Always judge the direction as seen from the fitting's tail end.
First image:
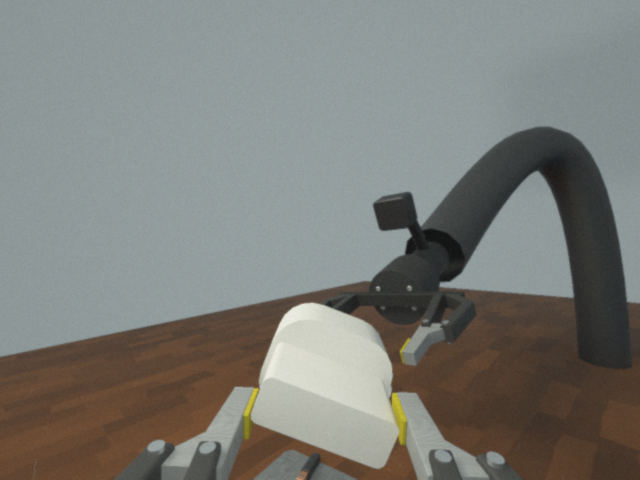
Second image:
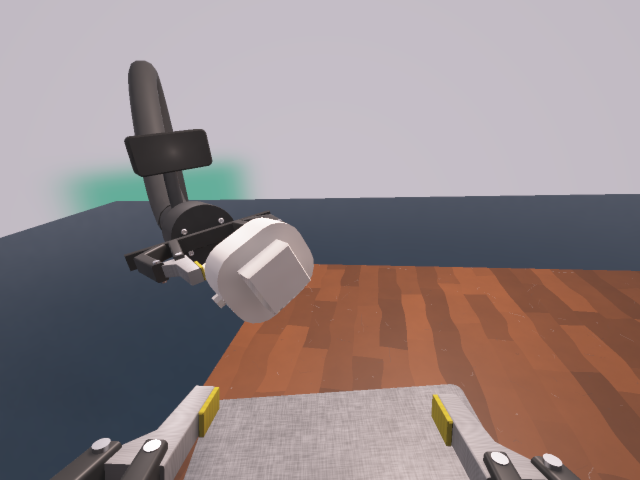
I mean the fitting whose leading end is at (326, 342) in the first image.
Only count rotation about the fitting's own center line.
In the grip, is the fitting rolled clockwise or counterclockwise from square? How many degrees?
20° clockwise
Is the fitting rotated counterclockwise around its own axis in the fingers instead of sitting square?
no
